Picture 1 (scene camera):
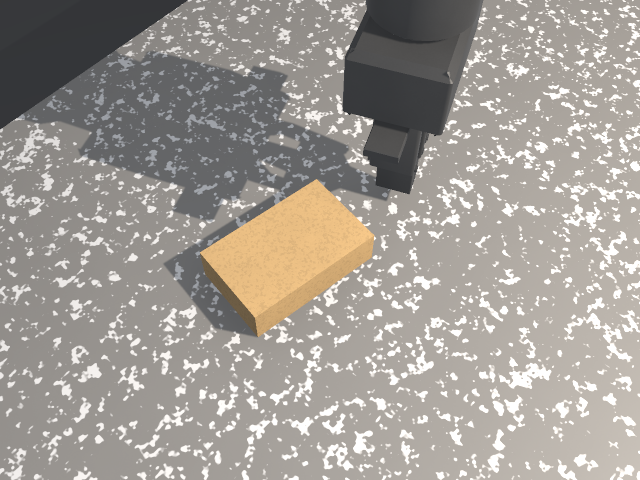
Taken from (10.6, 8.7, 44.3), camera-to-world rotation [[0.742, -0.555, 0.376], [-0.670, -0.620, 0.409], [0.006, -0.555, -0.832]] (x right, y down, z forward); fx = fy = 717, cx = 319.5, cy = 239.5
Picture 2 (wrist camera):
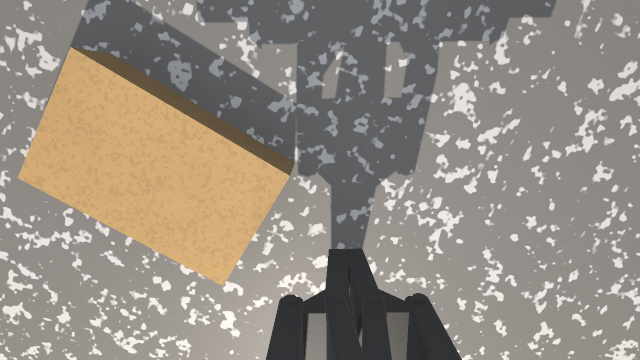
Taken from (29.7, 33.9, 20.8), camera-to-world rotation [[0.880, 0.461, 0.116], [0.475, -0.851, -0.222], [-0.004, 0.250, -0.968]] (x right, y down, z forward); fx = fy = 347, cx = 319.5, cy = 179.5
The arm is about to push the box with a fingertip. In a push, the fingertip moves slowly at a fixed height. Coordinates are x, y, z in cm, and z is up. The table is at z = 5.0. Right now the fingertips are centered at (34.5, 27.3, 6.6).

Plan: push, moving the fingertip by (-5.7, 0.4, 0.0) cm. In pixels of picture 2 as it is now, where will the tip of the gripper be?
(235, 209)

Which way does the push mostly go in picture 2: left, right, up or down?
left

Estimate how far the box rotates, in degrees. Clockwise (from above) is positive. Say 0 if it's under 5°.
0

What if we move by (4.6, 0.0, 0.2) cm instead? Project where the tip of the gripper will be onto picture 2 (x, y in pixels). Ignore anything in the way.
(432, 317)

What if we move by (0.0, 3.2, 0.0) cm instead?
(382, 213)

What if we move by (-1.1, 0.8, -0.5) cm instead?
(332, 243)
